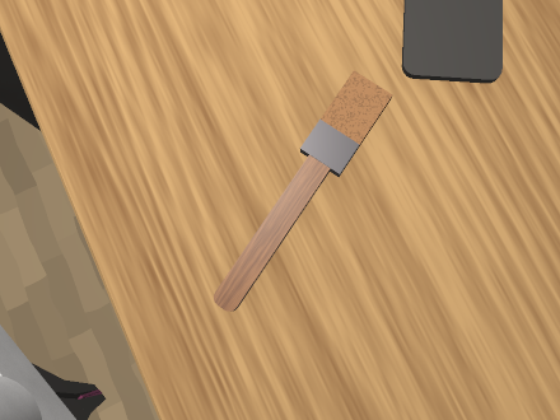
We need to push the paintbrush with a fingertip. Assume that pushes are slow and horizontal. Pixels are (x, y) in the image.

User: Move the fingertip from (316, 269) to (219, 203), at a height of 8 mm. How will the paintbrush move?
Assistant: It slides, and turns clockwise by about 30° (seen from above).
